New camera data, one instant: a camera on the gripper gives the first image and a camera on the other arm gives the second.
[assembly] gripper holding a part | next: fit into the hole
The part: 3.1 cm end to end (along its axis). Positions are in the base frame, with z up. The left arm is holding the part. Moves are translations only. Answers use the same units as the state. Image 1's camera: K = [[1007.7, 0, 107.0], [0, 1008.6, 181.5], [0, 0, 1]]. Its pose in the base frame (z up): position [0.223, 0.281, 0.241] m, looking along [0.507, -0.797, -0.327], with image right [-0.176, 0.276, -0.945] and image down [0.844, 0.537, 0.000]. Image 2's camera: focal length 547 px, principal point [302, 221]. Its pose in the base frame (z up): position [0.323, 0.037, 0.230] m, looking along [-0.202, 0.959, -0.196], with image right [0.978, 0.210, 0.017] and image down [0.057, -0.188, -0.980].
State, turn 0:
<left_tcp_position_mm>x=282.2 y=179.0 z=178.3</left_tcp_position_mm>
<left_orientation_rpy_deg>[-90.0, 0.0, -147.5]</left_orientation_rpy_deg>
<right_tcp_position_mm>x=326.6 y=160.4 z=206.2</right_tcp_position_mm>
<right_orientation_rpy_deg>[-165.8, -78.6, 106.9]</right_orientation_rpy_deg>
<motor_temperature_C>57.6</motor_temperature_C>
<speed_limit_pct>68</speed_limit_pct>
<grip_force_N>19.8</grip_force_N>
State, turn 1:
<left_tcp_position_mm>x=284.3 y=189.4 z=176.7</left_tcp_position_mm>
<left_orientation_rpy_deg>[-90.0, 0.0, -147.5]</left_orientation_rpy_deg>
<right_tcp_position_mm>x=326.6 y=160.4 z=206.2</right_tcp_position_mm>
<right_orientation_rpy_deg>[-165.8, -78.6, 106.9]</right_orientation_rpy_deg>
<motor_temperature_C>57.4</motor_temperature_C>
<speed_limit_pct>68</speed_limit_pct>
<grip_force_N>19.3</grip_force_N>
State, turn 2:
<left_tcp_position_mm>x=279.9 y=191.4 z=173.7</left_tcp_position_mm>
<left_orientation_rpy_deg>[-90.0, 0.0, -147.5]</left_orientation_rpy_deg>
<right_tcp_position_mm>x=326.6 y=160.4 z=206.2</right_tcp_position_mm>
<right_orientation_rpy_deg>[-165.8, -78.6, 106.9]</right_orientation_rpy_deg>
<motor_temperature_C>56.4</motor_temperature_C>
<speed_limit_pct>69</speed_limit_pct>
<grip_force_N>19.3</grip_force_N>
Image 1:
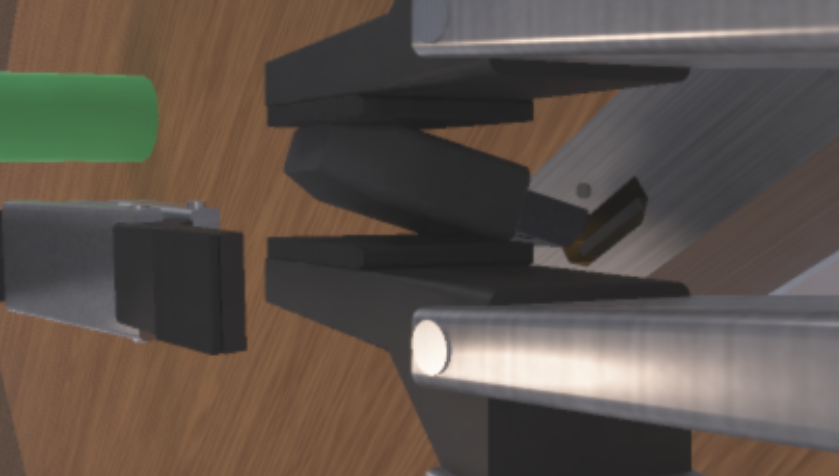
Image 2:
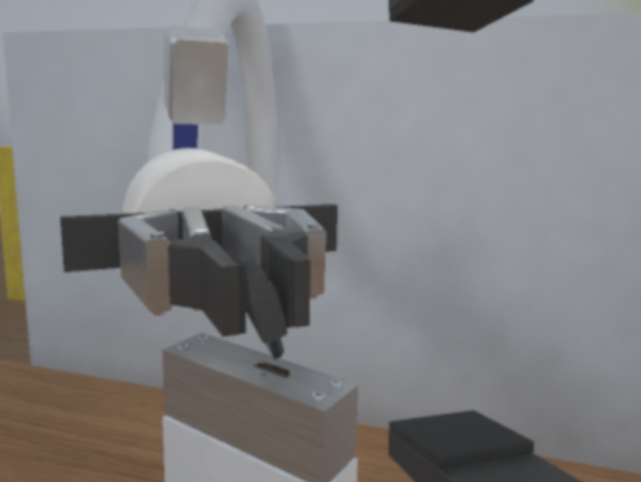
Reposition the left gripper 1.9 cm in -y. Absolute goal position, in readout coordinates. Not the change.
x=279.9 y=172.4 z=173.7
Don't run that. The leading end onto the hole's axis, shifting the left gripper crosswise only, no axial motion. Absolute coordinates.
x=279.9 y=191.4 z=173.7
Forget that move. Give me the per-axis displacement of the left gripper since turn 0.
x=-2.3 y=12.4 z=-4.6
